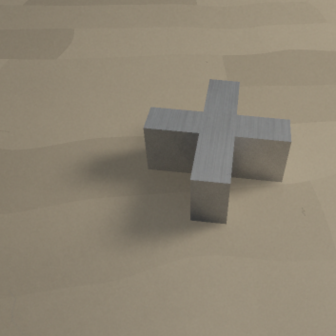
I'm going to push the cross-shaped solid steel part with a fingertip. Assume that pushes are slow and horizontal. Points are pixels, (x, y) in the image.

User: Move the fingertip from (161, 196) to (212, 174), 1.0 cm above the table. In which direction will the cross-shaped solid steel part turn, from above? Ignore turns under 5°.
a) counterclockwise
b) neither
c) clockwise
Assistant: a
